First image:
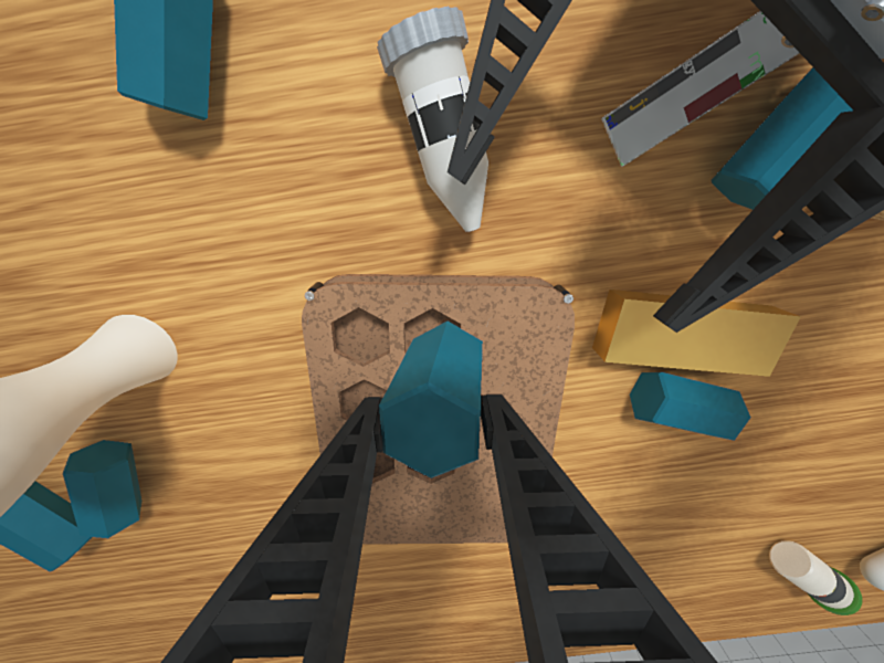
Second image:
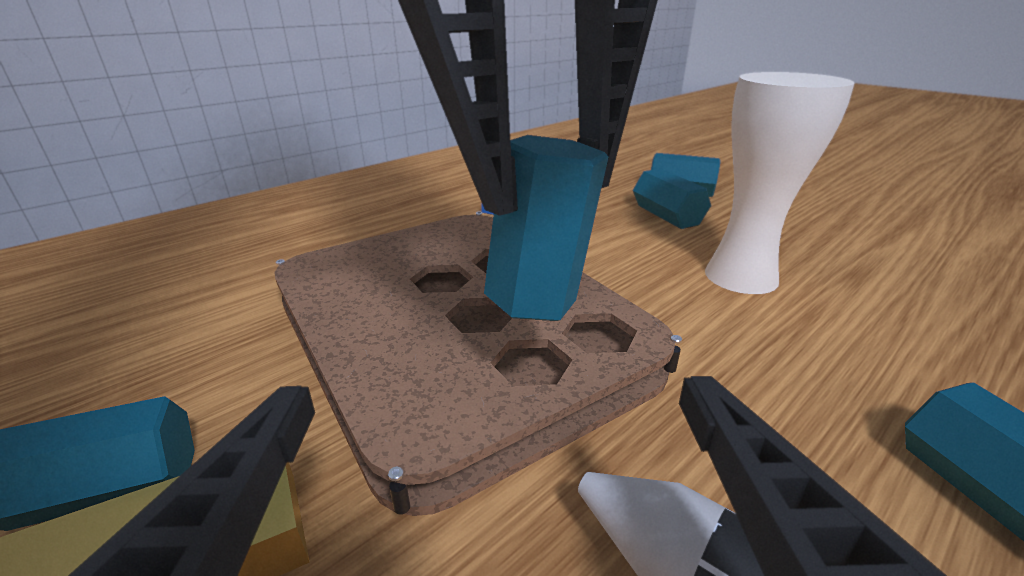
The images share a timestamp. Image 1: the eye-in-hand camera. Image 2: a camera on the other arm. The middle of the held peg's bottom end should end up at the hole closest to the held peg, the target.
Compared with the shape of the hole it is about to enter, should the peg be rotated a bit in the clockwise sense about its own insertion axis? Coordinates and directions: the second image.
Yes
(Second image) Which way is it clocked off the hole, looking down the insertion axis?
Counterclockwise
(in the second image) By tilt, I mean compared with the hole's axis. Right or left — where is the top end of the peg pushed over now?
It is pushed over to the right.
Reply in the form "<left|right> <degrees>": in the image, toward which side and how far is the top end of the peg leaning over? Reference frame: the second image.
right 8
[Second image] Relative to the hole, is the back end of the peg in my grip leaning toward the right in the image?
Yes
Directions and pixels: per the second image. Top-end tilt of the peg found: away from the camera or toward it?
The top end is tilted 3° away from the camera.
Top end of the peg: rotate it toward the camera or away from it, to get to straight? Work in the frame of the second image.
Toward
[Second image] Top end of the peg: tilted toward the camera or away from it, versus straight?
Away
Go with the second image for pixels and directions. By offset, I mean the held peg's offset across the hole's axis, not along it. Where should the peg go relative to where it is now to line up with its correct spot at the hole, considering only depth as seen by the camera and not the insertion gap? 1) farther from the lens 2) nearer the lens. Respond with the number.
1
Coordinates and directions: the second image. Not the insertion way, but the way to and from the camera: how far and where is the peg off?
9.1 mm too close to the camera
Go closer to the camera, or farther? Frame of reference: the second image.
Farther.
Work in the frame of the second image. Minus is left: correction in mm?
1.0 mm
